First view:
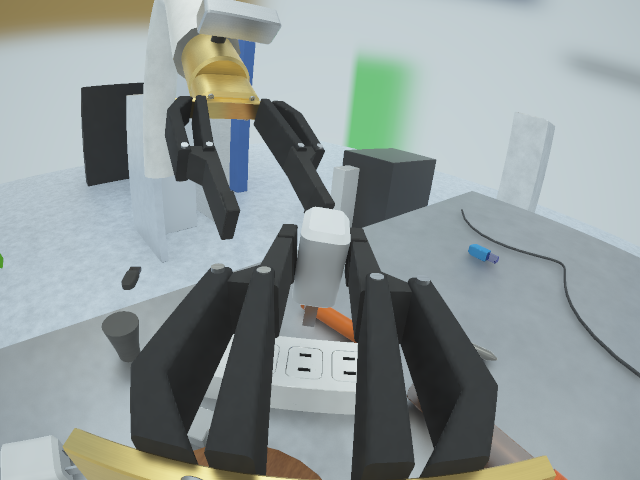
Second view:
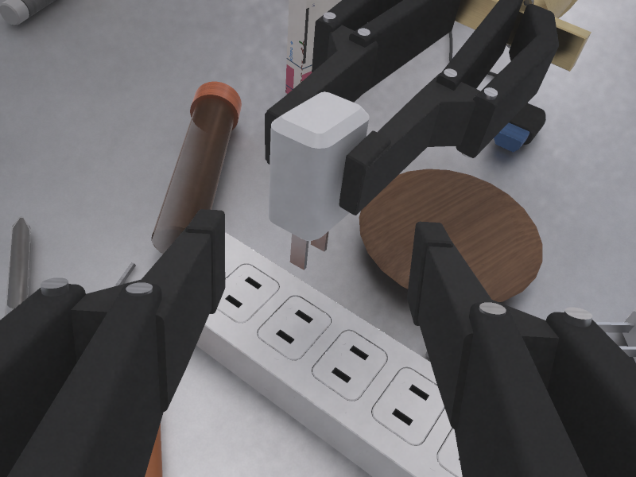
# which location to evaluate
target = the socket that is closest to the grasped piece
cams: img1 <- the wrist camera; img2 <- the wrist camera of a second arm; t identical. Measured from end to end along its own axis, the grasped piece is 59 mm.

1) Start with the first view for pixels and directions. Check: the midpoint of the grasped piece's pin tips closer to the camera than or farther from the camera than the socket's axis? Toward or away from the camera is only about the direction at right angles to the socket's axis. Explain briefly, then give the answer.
The first view: bottom at (308, 317), socket at (304, 362)
The second view: bottom at (308, 256), socket at (294, 326)
Let g be the gap along the axis, d the offset away from the first view's camera, and s the offset to the right in the first view
s ≈ -0.1 mm
In the first view it looks 24.2 mm out along the axis: 0.7 g + 0.72 d = 24.2
In the second view it looks 25.6 mm out along the axis: 0.55 g - 0.7 d + 0.46 s = 25.6
Solving: g = 40.0 mm, d = -5.2 mm
Answer: closer

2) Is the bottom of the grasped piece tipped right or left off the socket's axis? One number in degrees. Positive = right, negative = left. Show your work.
Bottom at (308, 317)
50 mm back along its center line: (324, 237)
If it were straight, that would be at (317, 231)
The difference has a component of 7.4 px right
At about 2.2 px/mm, that's 7.4 / 2.2 = 3.4 mm
Its upper end leans asin(3.4 / 50) = 4° that way, so its bottom points left
Answer: -4

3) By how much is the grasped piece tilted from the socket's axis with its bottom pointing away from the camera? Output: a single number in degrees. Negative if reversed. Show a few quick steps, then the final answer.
If it were straight, the grasped piece would be seen about 52° from end-on
It's seen about 46° from end-on
Its upper end leans 52 - 46 = 6° closer to the camera, so its bottom points farther from the camera
Answer: +6
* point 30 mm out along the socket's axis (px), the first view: (308, 325)
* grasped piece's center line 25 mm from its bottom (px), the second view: (313, 202)
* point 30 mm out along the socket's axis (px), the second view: (298, 282)
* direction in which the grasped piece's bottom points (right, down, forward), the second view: [-0.08, 0.75, 0.66]
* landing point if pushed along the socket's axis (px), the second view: (302, 318)
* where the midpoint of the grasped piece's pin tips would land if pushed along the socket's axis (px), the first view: (304, 368)

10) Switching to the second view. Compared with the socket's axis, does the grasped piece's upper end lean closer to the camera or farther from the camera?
farther

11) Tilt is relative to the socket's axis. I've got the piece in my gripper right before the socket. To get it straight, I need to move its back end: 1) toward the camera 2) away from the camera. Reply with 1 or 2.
1
